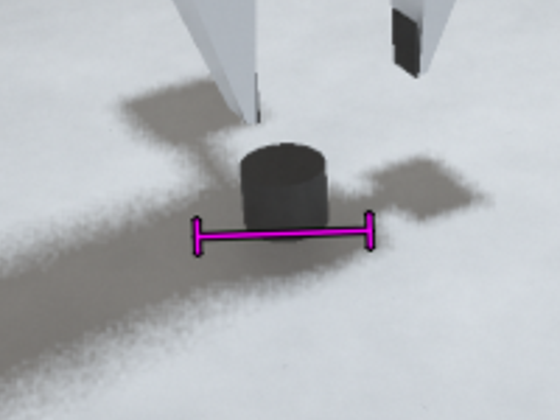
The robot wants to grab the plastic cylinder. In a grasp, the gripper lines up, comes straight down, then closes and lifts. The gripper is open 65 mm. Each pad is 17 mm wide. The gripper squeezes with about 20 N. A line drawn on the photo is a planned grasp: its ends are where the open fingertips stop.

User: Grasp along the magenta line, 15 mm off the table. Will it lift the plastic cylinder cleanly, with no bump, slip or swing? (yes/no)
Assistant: no
